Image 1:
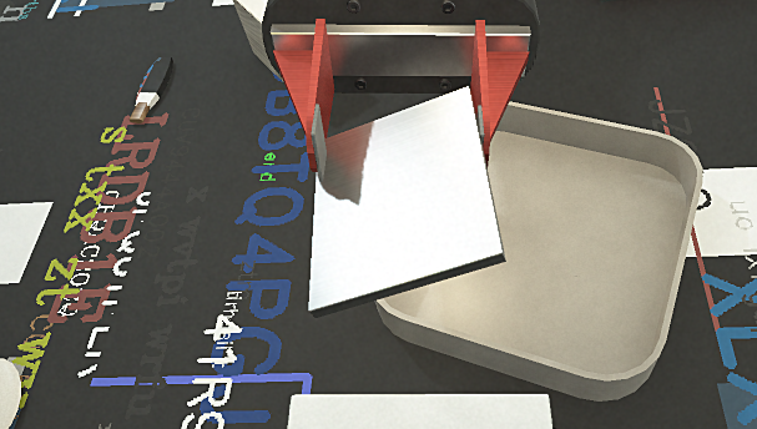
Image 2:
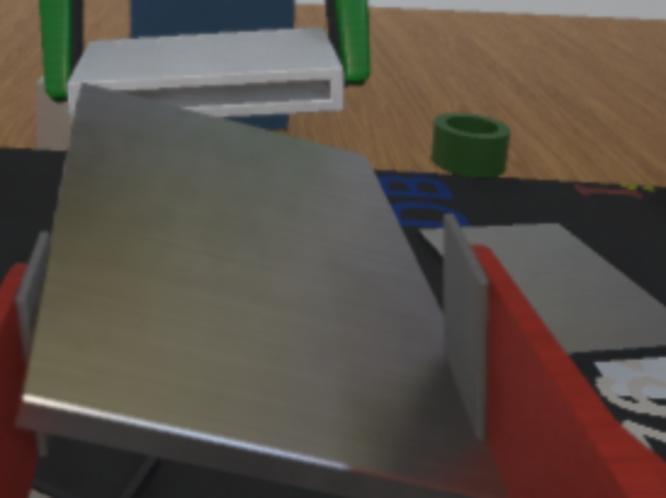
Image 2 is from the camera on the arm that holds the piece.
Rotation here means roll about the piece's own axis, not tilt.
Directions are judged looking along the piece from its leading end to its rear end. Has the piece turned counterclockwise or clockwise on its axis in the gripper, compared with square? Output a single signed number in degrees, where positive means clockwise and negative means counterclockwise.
-21.3
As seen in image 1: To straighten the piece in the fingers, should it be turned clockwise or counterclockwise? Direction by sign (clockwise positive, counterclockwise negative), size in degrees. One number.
21.3
